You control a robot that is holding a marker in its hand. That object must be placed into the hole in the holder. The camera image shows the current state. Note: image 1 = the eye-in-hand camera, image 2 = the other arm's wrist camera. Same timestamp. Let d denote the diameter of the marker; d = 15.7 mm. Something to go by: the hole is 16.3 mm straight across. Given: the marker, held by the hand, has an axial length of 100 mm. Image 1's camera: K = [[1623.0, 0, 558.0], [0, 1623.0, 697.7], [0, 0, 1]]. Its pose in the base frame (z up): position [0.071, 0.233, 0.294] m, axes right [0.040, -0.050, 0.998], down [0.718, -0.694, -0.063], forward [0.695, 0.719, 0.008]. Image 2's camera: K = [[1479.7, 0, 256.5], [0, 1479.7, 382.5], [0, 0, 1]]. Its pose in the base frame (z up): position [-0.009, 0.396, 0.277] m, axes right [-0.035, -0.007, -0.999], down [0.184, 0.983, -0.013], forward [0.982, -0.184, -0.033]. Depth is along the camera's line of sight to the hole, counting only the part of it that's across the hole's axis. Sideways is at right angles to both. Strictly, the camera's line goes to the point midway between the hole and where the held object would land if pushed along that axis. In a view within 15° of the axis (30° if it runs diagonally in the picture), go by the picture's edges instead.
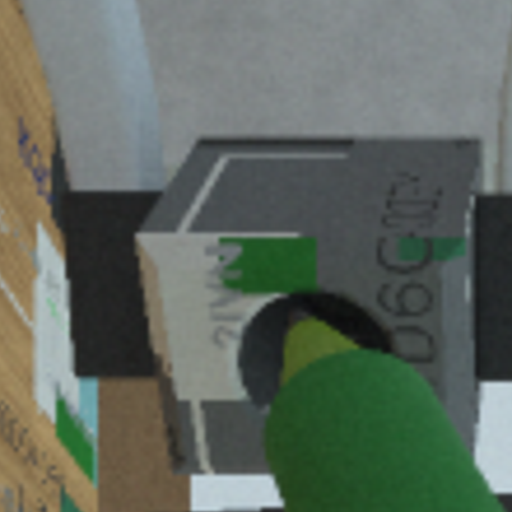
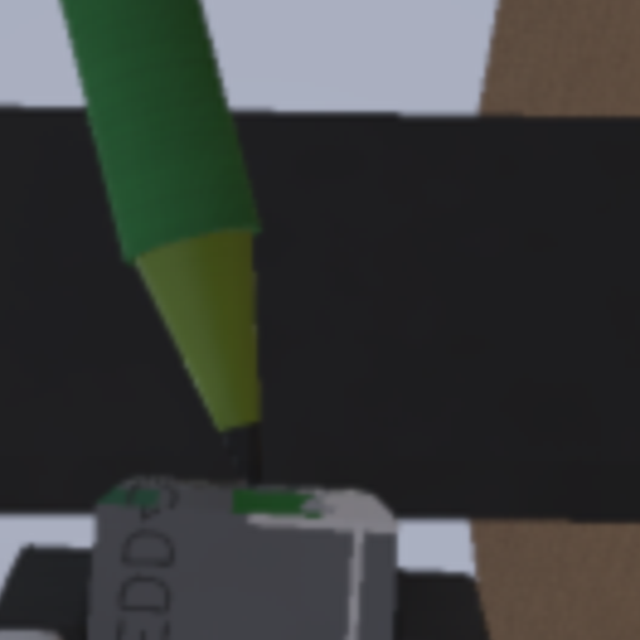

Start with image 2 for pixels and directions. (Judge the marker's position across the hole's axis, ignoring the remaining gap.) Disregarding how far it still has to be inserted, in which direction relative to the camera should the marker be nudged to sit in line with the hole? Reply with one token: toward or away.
away
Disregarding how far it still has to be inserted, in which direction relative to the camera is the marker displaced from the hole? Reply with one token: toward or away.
toward
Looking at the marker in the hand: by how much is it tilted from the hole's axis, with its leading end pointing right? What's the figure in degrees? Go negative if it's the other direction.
18.1
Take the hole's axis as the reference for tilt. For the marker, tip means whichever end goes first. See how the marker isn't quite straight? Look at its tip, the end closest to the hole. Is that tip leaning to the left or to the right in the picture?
Right
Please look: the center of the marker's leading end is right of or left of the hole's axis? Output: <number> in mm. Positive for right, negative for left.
1.2
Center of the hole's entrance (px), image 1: [315, 370]
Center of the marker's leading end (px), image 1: [297, 315]
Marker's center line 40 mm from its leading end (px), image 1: [384, 499]
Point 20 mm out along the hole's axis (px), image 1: [287, 459]
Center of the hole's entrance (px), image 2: [244, 487]
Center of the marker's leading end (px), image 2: [255, 486]
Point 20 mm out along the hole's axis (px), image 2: [255, 315]
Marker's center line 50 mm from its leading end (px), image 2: [145, 57]
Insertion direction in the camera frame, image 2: [-0.06, 1.00, -0.03]
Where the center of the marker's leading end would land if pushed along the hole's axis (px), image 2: [254, 489]
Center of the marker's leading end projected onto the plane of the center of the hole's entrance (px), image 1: [297, 314]
